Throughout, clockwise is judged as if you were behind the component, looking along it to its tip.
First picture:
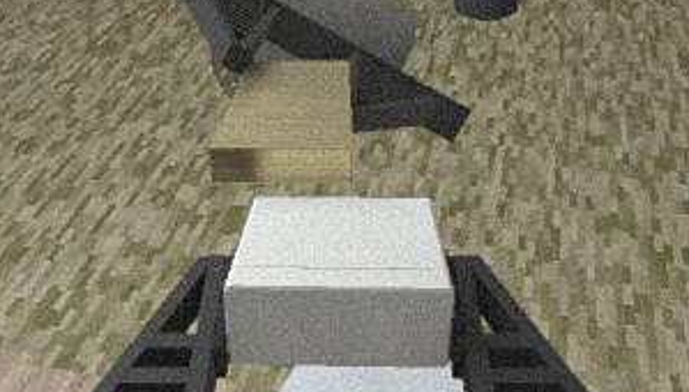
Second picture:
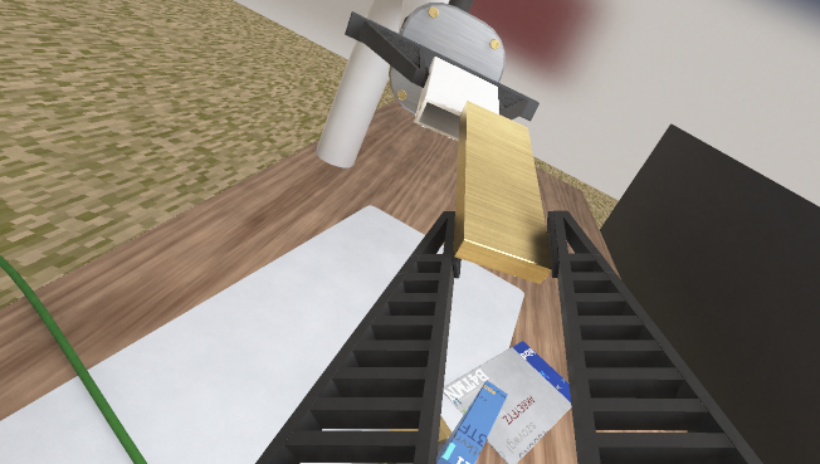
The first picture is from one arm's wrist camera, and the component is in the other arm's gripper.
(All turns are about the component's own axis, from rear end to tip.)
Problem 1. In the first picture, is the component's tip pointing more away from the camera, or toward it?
Toward
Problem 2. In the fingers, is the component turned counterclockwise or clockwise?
Clockwise
